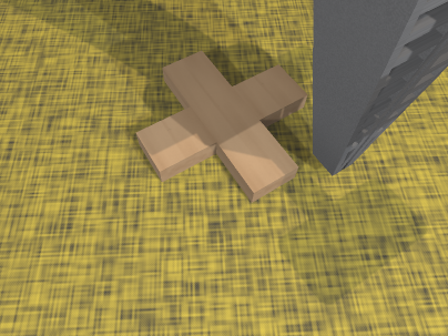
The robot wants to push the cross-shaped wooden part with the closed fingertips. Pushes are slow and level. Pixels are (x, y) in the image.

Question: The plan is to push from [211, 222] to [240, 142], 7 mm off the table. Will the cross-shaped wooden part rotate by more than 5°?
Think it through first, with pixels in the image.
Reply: In the image, it goes mostly up.
The center of mass is at [224, 119].
The push's line passes right of the center of mass.
Pushing up, right of the center of mass, turns it counterclockwise.
Answer: Yes
